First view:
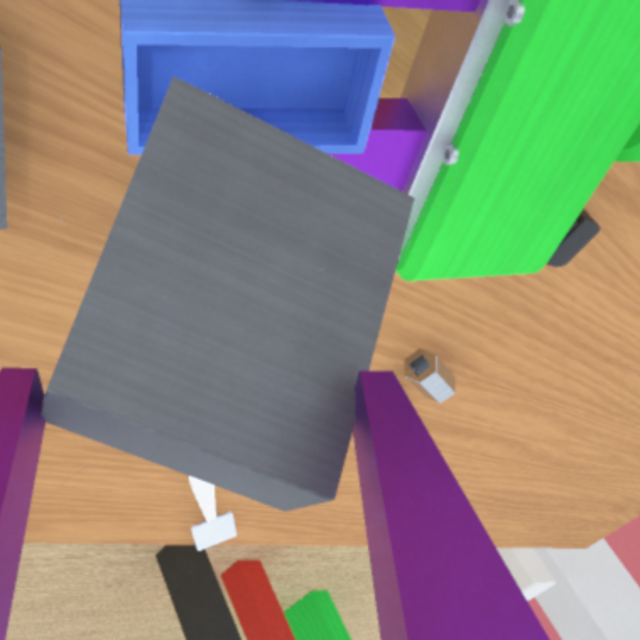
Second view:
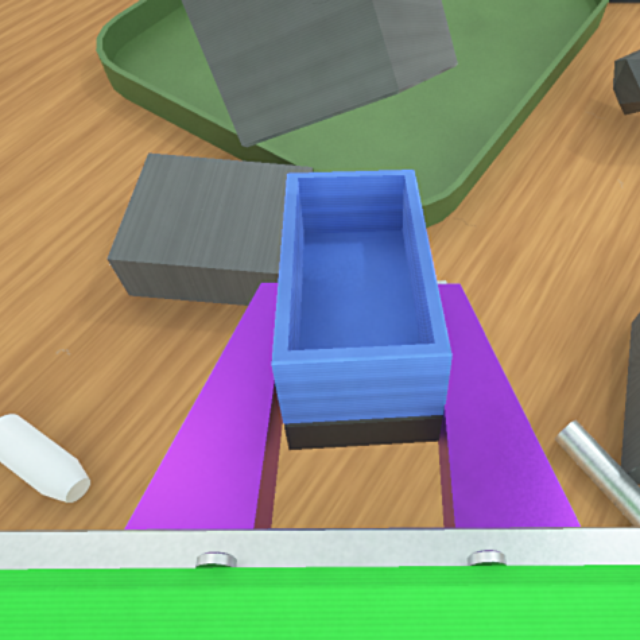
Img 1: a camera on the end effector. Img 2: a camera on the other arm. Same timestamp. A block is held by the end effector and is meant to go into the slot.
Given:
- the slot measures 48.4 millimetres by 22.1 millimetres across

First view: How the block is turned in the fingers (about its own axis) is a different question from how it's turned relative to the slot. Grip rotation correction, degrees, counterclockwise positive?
+17°
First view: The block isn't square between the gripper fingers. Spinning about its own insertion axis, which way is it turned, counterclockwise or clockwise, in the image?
clockwise
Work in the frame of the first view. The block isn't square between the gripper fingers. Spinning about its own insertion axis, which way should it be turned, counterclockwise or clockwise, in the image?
counterclockwise
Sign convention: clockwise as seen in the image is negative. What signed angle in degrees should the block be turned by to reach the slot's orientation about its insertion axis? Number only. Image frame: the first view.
15
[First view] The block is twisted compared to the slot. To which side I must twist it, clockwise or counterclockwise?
Counterclockwise
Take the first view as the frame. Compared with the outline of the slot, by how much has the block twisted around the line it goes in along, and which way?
Clockwise, 15°.
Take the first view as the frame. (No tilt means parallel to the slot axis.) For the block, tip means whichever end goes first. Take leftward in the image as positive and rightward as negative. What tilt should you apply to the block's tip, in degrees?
28°
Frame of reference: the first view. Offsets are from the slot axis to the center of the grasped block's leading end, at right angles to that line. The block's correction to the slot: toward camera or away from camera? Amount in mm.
Away from camera, 3.0 mm.
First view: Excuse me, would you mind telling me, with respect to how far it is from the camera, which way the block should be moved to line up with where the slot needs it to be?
Farther from the camera
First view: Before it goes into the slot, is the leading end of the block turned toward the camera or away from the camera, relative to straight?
toward
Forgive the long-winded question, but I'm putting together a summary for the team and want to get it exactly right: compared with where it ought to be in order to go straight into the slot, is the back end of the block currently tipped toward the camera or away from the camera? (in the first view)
Away
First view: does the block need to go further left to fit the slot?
yes
